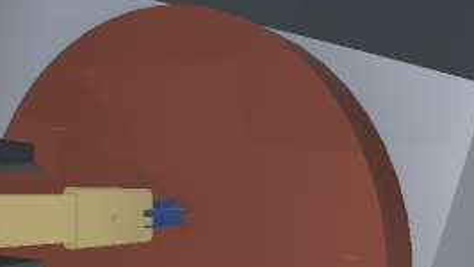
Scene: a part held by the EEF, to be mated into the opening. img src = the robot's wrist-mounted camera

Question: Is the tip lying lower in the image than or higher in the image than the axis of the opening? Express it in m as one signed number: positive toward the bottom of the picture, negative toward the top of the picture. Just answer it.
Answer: 0.0004
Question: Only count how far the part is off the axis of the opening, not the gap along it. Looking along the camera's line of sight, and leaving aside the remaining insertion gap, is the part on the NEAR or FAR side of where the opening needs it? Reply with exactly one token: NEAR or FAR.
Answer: NEAR
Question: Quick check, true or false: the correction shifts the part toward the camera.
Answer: False
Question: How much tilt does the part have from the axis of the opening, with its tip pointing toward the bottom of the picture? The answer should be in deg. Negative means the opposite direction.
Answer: -2.4
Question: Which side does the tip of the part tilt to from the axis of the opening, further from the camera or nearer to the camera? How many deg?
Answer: Further, 3.1 degrees
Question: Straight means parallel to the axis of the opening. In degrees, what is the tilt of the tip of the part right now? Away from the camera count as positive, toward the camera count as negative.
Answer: +3.1°
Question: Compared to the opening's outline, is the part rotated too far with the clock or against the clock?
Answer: against
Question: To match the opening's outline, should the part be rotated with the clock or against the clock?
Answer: with
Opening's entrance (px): [172, 211]
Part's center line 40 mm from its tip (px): [51, 218]
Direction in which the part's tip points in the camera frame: [0.35, 0.03, 0.94]
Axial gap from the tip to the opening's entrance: 0.0010 m
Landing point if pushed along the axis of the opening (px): [178, 213]
